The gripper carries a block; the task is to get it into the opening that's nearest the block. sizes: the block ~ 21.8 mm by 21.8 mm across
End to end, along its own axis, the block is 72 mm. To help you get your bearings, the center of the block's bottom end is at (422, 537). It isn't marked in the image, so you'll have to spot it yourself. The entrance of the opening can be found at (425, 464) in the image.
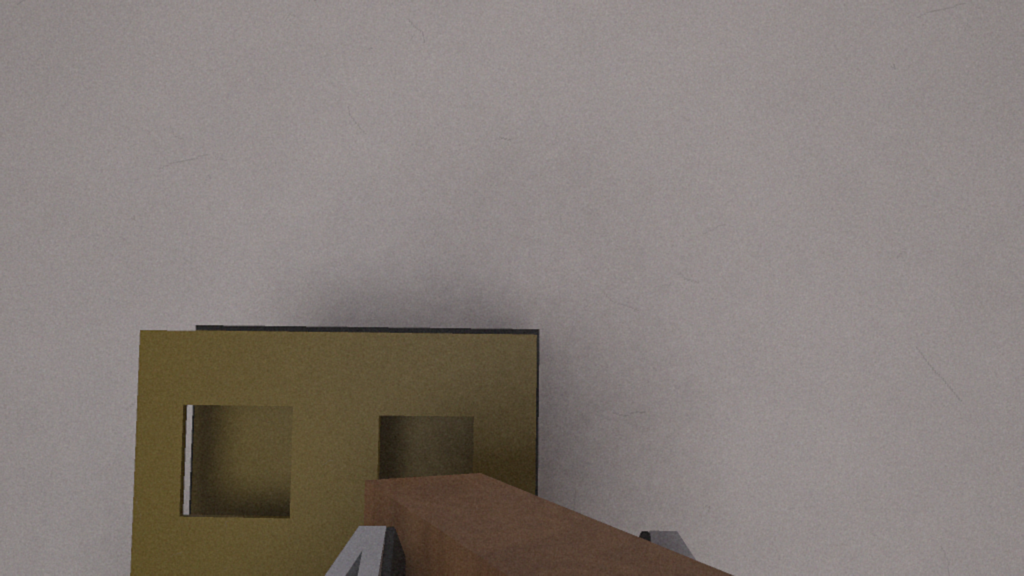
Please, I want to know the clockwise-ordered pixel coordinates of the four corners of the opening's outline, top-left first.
(378, 415), (473, 416), (472, 513), (376, 511)
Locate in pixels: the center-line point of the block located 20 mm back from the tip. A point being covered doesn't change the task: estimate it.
(462, 566)
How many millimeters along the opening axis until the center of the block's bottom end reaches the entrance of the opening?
Can't tell exactly from nearly end-on: roughly 29 to 49 mm. A look from the side would settle it.
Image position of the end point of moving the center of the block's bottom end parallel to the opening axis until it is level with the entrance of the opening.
(446, 487)
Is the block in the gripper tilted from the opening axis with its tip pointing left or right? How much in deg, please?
left, 25.0 deg
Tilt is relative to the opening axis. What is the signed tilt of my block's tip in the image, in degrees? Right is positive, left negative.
-25.0°
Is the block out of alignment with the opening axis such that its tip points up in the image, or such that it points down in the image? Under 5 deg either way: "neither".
neither
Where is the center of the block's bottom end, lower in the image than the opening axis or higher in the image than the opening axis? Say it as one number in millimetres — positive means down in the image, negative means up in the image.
5
